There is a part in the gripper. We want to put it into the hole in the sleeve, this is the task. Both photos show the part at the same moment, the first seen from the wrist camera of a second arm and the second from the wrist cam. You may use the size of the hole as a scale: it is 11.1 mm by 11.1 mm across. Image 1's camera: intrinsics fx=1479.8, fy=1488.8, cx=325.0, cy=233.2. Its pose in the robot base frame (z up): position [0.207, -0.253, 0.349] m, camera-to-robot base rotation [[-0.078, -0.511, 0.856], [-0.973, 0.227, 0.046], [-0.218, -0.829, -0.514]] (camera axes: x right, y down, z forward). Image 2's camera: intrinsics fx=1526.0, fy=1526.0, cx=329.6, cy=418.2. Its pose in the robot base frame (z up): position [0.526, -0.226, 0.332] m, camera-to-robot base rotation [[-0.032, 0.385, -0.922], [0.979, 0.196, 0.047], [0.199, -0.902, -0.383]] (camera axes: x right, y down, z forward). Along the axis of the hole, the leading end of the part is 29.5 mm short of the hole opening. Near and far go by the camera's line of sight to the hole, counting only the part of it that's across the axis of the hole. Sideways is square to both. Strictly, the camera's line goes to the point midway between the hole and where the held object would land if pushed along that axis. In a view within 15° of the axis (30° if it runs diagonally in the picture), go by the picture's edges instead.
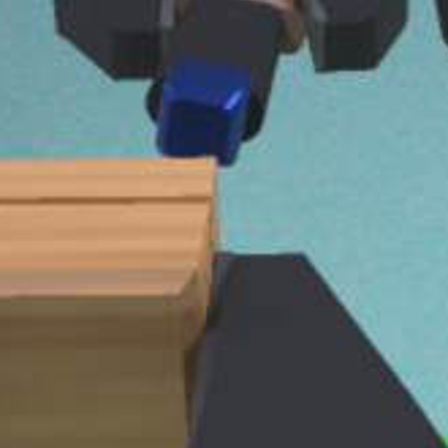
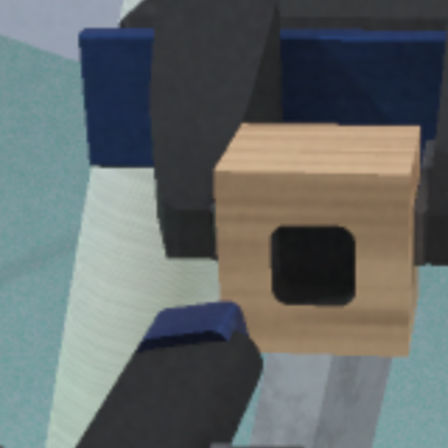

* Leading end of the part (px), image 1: [197, 132]
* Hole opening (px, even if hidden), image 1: [99, 271]
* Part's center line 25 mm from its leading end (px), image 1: [220, 63]
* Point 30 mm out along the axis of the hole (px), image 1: [133, 150]
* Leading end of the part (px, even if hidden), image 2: [212, 335]
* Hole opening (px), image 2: [313, 266]
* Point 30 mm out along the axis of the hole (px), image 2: [280, 360]
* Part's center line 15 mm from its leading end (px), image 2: [179, 396]
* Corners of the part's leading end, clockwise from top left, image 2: [172, 310], [235, 301], [251, 361], [188, 369]
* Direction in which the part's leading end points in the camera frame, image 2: [0.15, -0.47, 0.87]
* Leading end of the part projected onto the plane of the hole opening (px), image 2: [253, 246]
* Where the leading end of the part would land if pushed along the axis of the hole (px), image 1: [174, 248]
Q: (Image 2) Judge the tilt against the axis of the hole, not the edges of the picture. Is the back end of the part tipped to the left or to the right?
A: left
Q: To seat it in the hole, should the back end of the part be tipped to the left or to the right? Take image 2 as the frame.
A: right
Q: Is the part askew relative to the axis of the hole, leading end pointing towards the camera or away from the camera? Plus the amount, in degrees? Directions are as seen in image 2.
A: 3 degrees towards
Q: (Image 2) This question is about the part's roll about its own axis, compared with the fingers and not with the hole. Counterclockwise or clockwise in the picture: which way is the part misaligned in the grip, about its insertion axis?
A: counterclockwise
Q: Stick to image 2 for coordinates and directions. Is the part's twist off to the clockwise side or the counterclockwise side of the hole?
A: counterclockwise
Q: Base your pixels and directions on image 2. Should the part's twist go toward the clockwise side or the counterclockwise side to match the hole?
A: clockwise
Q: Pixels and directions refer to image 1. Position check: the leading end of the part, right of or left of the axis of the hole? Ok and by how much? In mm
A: 6.8 mm right
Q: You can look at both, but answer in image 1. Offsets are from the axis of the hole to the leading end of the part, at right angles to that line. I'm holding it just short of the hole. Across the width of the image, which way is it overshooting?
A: To the right.
